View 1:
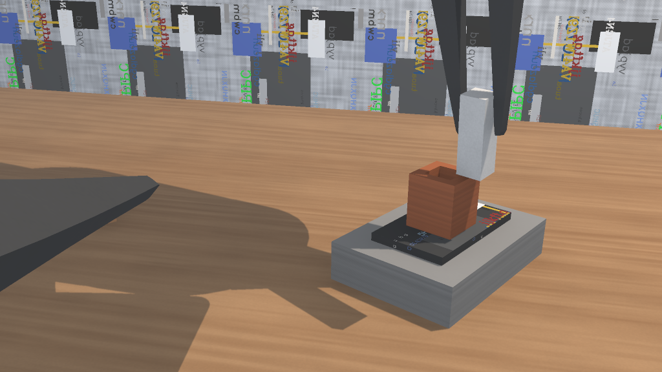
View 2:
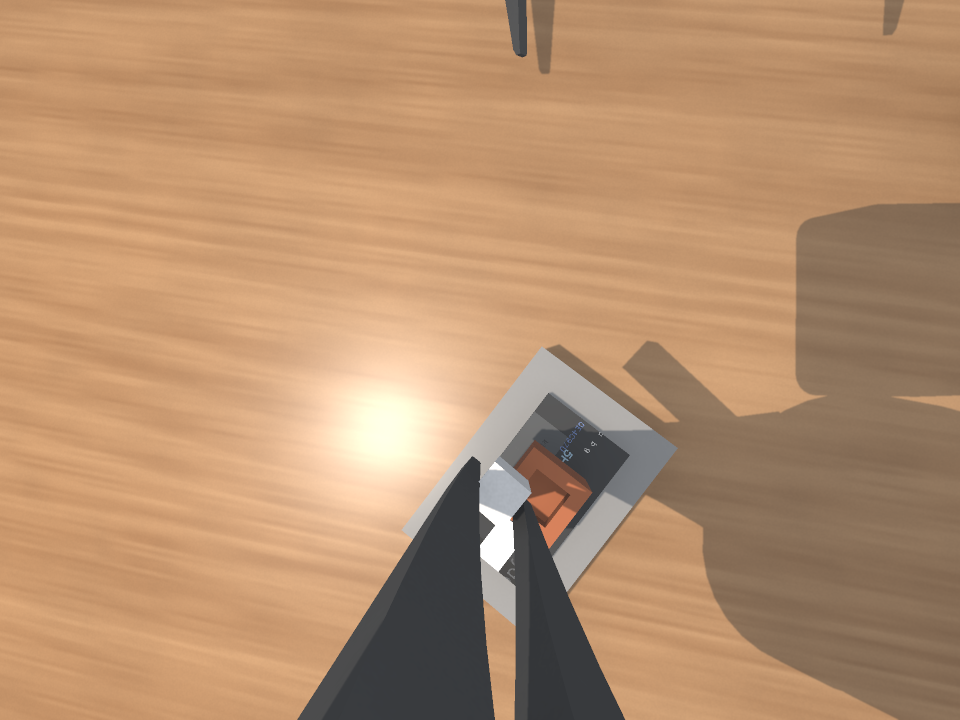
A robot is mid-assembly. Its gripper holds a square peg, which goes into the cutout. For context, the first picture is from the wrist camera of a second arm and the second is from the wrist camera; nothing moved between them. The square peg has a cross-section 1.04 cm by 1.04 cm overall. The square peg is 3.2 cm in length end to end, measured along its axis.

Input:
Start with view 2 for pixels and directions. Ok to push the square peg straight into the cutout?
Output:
Not yet. Swing the square peg's tail end 2° left and 5° down in the image, pivoting on its tip. Shift the square peg 11 mm right and 4 mm down in the image. Then guide it straight in.
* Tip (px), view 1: [475, 172]
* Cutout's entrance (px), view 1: [445, 172]
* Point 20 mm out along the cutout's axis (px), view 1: [449, 123]
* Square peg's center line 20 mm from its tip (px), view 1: [478, 123]
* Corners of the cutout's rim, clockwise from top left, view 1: [424, 173], [440, 165], [465, 172], [450, 180]
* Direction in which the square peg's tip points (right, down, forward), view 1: [0.03, 0.90, 0.43]
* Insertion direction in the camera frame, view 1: [-0.01, 0.93, 0.36]
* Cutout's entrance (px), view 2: [541, 498]
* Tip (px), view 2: [501, 482]
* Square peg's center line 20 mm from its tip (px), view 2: [499, 490]
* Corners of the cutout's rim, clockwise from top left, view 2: [537, 468], [570, 495], [545, 528], [511, 501]
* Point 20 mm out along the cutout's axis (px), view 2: [541, 514]
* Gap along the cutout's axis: 2 mm
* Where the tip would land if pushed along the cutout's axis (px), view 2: [502, 481]
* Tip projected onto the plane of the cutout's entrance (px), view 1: [474, 177]
